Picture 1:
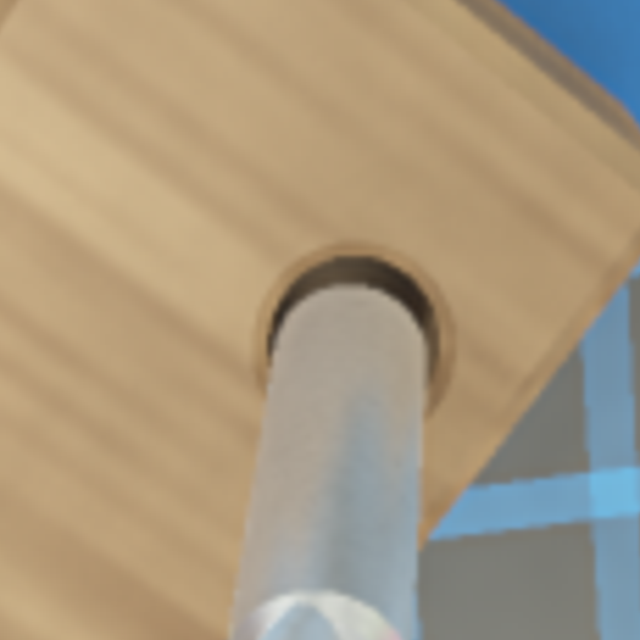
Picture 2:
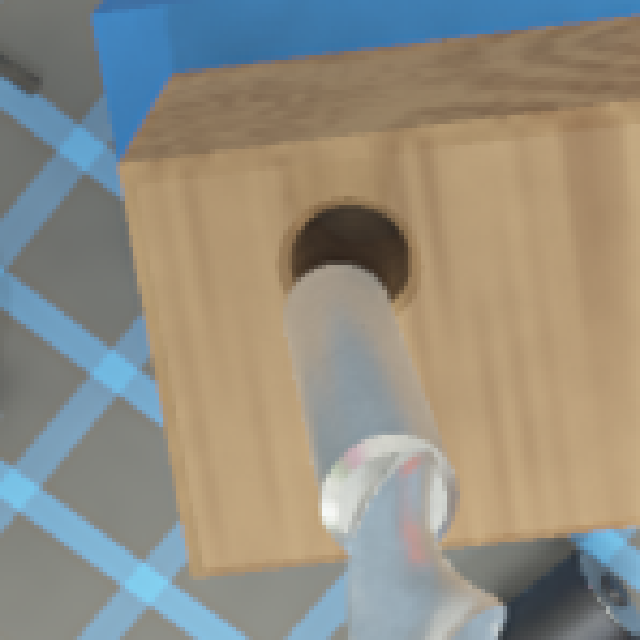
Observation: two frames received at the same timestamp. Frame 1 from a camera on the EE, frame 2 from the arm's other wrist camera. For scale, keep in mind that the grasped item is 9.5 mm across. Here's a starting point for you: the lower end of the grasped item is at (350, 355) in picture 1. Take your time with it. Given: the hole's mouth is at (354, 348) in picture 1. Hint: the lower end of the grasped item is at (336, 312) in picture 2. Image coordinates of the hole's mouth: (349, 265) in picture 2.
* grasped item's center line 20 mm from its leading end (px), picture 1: (335, 495)
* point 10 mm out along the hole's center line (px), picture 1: (360, 389)
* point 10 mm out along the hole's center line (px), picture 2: (343, 303)
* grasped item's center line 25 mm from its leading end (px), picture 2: (366, 414)
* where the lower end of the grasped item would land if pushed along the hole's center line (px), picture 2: (342, 280)
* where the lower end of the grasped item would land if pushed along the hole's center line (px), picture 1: (345, 324)
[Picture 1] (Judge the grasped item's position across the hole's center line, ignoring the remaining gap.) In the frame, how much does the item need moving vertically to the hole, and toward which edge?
1.5 mm, toward the bottom edge
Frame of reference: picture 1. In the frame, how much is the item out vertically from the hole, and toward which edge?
1.5 mm, toward the top edge
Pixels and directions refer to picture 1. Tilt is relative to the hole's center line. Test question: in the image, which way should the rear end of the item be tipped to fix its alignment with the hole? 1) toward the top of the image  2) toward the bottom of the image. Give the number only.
1
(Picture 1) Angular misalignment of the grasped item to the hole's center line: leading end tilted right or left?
right
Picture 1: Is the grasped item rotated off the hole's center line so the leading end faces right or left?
right
